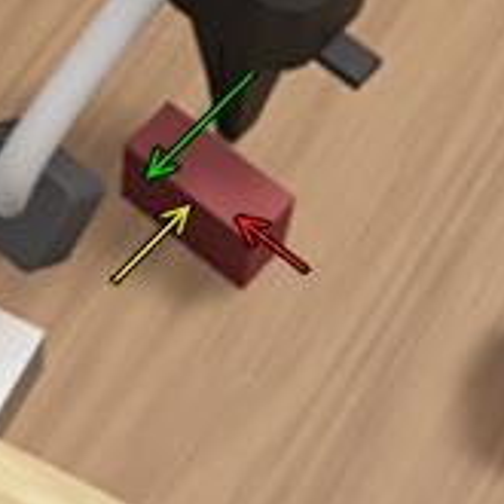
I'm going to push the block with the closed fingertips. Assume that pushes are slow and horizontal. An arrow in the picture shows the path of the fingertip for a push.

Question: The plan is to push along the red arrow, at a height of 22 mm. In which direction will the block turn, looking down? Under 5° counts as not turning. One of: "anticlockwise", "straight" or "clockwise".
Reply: straight
